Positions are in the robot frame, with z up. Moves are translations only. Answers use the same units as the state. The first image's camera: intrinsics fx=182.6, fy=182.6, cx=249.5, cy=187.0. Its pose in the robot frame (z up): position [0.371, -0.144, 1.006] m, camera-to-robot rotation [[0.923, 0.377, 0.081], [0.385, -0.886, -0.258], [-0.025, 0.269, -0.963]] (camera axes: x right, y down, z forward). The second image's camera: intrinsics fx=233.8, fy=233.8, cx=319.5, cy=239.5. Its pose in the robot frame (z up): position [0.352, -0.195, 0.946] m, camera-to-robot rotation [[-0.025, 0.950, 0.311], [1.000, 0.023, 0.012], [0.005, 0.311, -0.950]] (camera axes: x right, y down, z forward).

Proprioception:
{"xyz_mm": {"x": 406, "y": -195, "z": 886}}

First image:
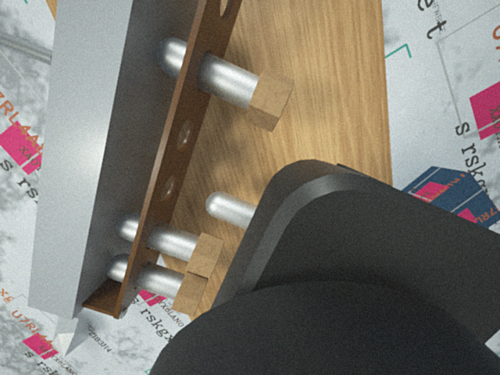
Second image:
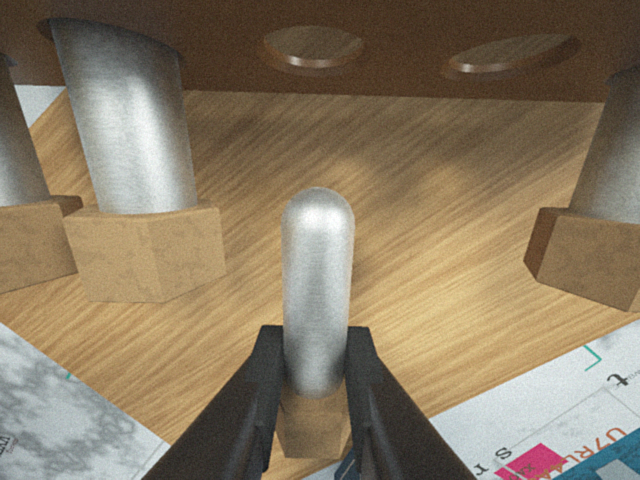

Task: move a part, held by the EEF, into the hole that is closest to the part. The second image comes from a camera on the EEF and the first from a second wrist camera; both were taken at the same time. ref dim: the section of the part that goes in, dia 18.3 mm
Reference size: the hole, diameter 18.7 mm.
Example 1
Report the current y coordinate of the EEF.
-195
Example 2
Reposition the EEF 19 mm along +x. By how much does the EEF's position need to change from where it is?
{"x": 19, "y": 0, "z": 0}
